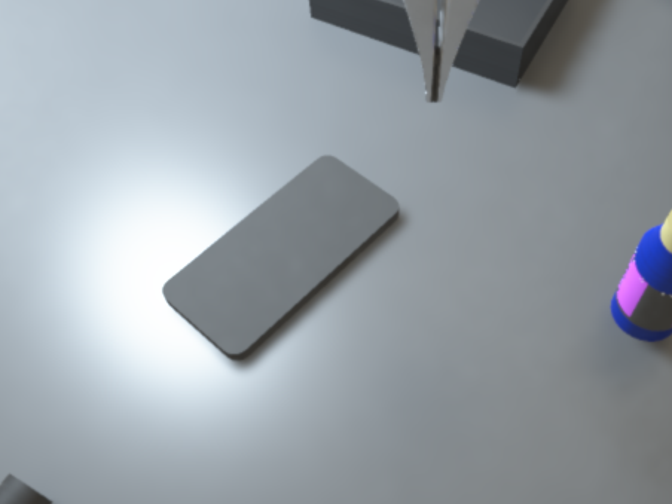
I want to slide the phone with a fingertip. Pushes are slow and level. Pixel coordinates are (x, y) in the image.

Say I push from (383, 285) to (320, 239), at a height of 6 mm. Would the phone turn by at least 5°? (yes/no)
yes
